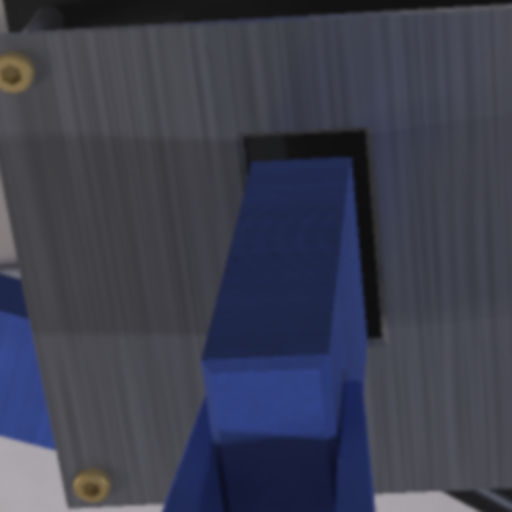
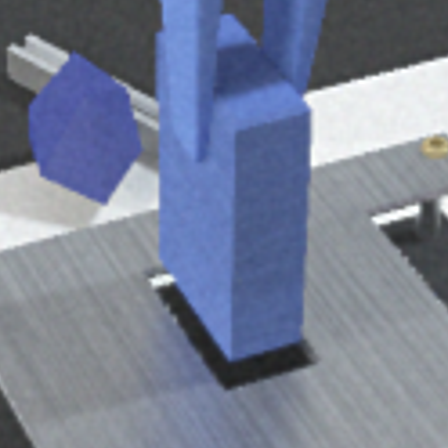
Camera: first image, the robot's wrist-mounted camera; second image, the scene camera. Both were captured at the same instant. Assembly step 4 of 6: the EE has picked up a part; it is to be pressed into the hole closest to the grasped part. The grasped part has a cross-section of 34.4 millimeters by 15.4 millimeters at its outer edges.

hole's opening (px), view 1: (314,243)
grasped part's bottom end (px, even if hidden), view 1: (312,252)
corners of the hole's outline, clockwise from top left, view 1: (242,139), (365,132), (382,341), (267,347)
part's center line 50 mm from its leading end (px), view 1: (283,443)
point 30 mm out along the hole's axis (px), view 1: (300,343)
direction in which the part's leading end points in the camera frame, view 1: [0.01, -0.43, 0.90]
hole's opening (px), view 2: (229,315)
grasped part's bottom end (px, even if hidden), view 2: (228,302)
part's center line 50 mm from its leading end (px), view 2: (233,97)
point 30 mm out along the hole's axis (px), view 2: (232,196)
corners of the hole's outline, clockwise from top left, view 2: (146,272), (232,249), (316,360), (225,387)
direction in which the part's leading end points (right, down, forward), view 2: [0.02, 0.76, 0.65]
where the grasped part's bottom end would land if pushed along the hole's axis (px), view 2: (228,315)
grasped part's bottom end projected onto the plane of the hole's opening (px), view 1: (313,242)
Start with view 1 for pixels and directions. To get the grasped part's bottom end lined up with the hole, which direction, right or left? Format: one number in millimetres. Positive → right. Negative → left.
0.2
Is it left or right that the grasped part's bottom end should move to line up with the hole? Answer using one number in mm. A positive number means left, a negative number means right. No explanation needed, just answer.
-0.2
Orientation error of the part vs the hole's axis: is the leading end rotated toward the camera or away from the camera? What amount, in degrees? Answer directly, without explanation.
toward, 0.6°
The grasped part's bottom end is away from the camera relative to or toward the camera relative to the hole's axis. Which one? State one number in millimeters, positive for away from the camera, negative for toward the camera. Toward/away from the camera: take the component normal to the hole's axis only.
-0.1
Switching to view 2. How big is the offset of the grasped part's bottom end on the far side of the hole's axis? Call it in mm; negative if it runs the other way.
0.1
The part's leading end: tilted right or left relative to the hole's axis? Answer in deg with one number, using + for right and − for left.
0.1
